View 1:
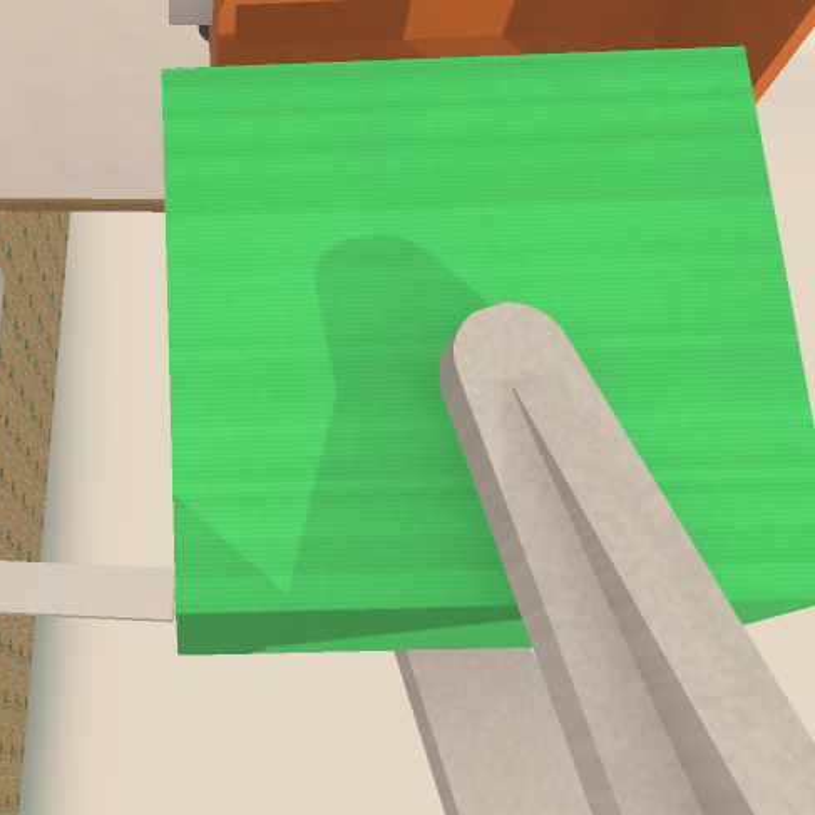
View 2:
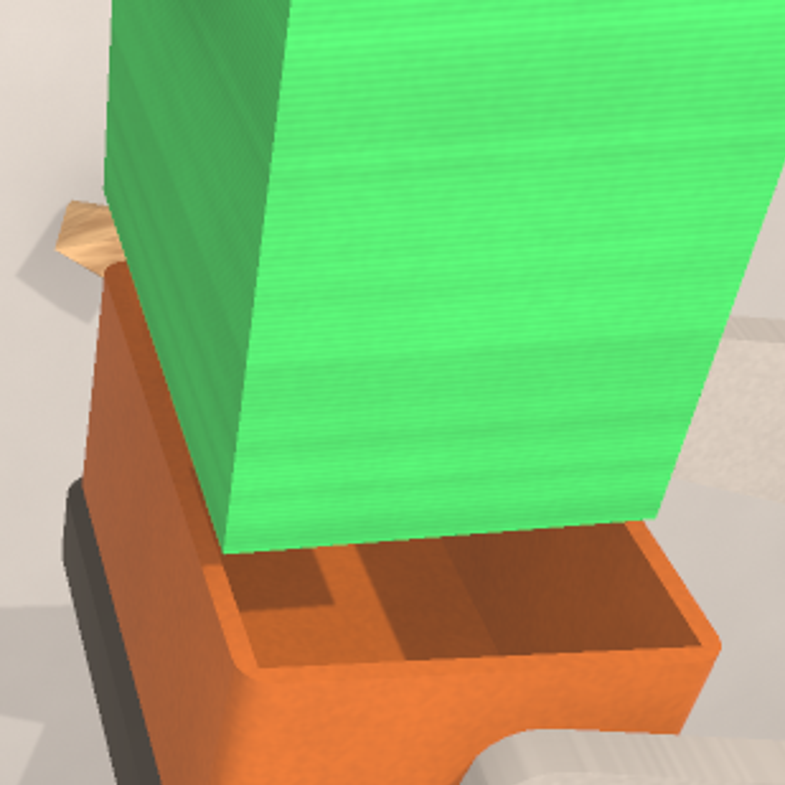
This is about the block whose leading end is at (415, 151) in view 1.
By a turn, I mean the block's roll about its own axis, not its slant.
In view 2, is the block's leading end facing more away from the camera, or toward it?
Away

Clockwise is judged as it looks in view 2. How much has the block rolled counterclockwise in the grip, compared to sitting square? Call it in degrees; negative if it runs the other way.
4
